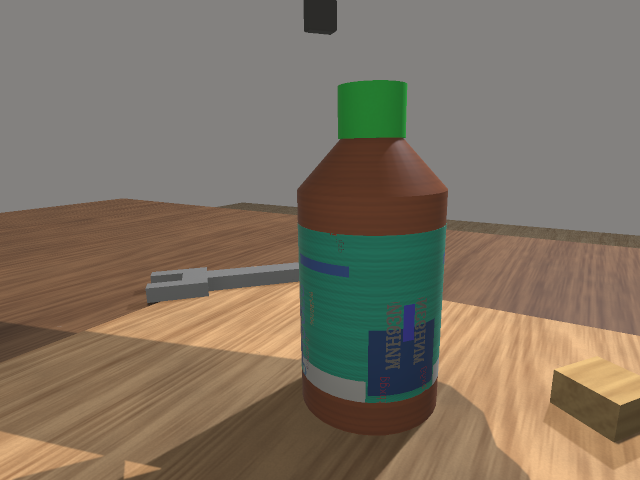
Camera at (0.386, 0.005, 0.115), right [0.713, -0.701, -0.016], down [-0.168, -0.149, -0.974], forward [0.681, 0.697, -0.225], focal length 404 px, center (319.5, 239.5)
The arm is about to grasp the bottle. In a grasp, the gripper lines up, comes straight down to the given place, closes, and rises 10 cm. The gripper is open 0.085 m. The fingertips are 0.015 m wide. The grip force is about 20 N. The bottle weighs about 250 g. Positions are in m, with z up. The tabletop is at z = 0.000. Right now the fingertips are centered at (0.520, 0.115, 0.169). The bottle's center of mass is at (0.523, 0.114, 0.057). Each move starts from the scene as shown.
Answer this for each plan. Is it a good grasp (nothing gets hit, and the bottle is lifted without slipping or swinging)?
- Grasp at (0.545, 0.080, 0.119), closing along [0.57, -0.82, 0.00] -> No.
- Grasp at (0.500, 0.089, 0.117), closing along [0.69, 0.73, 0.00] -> No.
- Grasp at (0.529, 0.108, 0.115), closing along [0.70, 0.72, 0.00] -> Yes.
